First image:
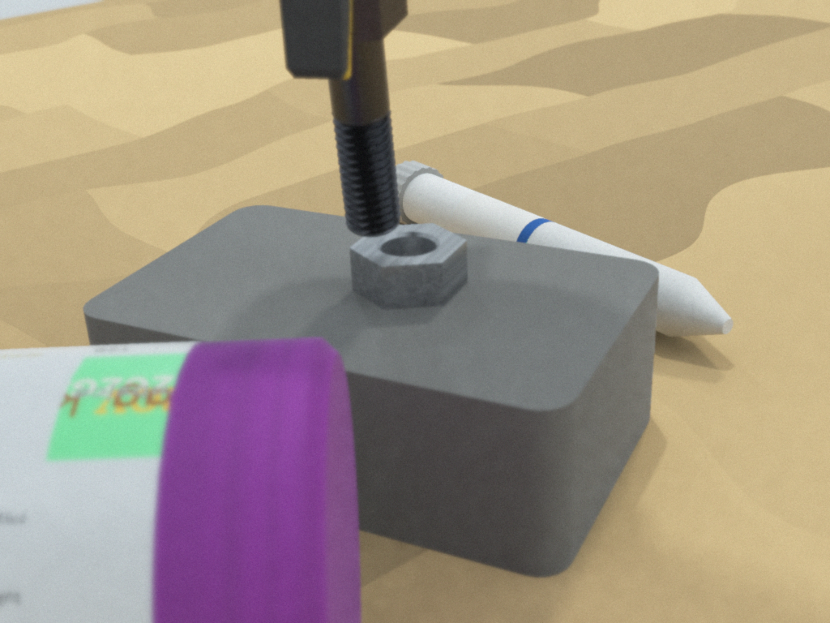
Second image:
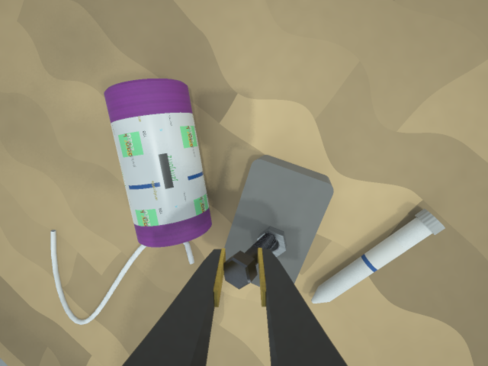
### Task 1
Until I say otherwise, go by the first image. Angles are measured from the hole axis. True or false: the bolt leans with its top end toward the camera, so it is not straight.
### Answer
True
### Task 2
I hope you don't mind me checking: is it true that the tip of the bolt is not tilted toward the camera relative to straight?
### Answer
Yes
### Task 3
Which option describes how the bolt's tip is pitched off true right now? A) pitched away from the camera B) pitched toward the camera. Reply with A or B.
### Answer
A
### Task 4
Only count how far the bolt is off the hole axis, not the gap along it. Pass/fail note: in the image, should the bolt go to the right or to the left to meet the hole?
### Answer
To the right
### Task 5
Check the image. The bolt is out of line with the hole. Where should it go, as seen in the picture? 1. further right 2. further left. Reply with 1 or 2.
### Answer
1
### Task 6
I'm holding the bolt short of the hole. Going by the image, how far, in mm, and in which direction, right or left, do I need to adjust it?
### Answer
6.0 mm, right
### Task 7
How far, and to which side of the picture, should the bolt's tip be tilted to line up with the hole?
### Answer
2° to the left
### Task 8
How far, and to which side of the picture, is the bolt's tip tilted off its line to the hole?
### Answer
2° to the right
